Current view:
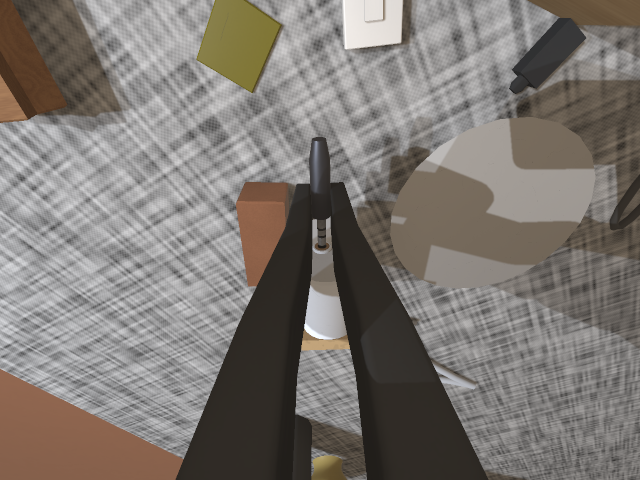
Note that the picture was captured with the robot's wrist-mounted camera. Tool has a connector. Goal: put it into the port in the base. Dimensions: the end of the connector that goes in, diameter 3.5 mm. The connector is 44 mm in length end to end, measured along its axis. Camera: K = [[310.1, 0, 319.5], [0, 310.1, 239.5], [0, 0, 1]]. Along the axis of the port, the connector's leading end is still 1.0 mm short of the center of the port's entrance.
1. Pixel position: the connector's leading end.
(322, 244)
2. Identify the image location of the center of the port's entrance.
(322, 246)
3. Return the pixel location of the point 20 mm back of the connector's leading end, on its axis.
(320, 201)
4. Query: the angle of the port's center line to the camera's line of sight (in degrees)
54
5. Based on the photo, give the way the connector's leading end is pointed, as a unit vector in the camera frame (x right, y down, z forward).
[0.03, 0.82, 0.58]
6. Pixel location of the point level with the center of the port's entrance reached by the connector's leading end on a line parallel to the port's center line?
(322, 246)
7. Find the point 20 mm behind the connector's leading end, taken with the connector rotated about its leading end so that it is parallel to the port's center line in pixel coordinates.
(320, 201)
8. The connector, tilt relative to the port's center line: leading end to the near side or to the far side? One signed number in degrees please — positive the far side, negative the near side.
0
